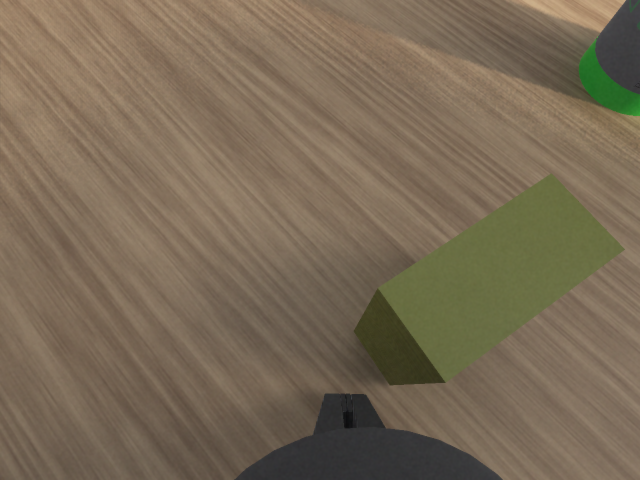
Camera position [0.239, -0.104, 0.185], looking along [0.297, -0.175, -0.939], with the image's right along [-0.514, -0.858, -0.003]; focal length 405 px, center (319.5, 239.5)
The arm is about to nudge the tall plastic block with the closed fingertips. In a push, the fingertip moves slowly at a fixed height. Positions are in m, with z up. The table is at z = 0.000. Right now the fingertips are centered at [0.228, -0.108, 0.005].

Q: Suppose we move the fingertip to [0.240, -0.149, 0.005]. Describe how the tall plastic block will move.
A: It slides along with almost no turn.
